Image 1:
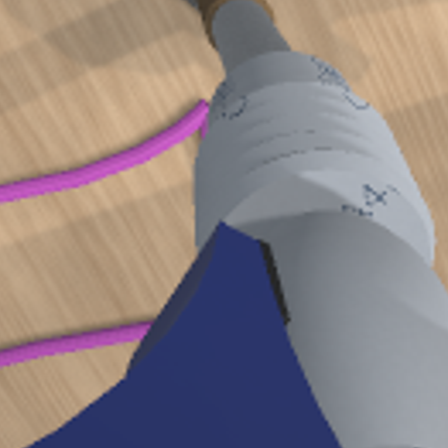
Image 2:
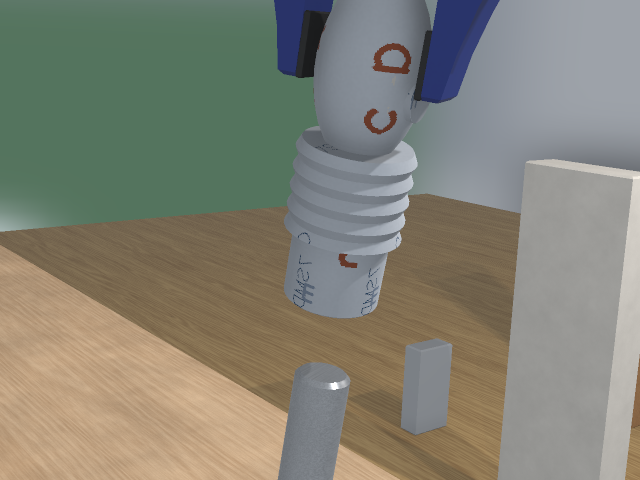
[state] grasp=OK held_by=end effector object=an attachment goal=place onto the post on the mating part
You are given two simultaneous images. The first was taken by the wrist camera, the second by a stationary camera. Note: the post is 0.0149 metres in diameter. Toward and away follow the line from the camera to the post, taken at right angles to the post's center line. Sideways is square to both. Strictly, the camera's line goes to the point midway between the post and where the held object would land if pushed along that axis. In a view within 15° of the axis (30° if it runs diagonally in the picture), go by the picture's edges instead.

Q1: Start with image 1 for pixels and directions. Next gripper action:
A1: Swing the attachment's tail end 4° right and 7° to the near side, pivoting on its leading end. Move the attachment 2 mm to the far side. Then slide it straight on.
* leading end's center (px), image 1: (282, 121)
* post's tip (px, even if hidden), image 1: (273, 93)
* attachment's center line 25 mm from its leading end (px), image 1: (303, 200)
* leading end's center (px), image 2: (330, 295)
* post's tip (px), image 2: (323, 372)
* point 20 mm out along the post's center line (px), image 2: (335, 301)
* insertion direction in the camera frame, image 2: [-0.15, 0.95, 0.26]
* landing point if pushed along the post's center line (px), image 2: (318, 369)
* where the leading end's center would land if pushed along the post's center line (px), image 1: (267, 87)
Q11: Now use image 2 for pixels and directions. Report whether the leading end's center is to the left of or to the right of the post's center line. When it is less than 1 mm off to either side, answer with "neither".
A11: left
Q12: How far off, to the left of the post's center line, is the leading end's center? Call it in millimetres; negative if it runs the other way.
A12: 1
